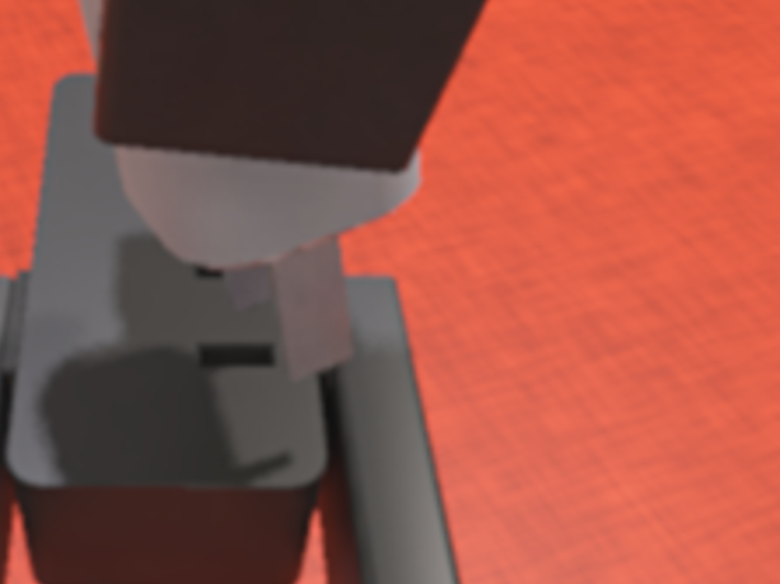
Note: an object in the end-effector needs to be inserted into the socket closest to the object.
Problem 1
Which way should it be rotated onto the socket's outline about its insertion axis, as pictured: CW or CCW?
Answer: CW

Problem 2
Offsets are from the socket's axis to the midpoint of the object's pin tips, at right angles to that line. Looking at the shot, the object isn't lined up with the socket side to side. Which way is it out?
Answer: Right

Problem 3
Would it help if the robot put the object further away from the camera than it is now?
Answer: Yes

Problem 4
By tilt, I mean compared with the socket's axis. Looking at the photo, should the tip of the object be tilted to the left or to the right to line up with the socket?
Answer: To the left.

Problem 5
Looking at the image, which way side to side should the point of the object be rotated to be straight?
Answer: Left

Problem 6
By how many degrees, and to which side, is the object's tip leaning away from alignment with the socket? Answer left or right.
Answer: 13 degrees, right

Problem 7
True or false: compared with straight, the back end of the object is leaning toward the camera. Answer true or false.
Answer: false
